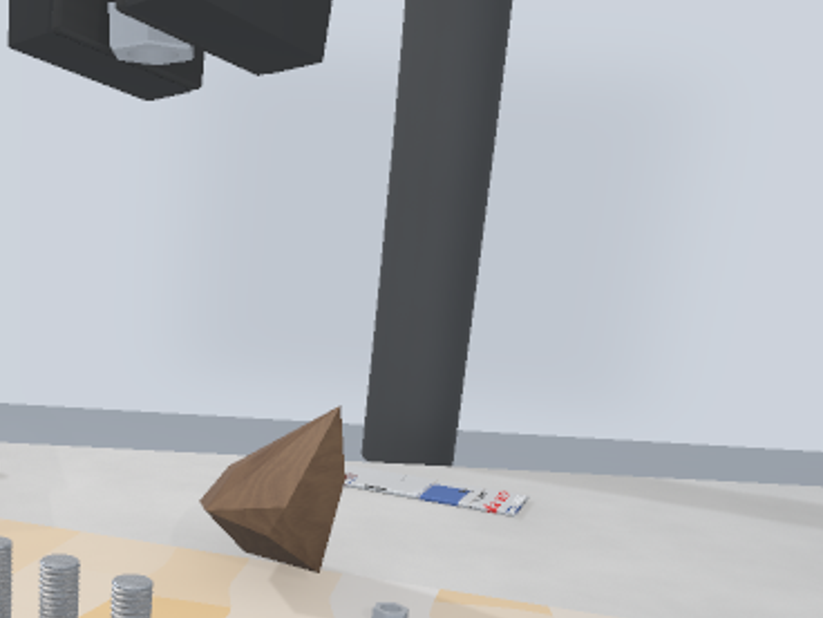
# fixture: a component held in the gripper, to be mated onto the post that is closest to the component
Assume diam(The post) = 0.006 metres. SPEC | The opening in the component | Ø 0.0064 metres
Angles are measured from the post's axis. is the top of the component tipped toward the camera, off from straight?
no
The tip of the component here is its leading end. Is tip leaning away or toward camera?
toward
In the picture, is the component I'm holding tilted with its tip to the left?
No
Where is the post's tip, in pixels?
[132, 580]
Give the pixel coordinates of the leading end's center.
[152, 54]
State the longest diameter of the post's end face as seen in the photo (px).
41 px
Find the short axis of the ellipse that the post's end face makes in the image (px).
14 px
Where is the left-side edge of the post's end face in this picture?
[111, 579]
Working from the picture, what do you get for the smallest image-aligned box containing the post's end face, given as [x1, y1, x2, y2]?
[112, 573, 153, 587]
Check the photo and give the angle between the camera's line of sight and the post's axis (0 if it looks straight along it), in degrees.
70 degrees
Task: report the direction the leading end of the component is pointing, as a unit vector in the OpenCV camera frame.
[0.00, 0.98, 0.20]
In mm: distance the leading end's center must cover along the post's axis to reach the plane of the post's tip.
69 mm
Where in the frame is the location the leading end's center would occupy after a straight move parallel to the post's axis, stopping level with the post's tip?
[129, 581]
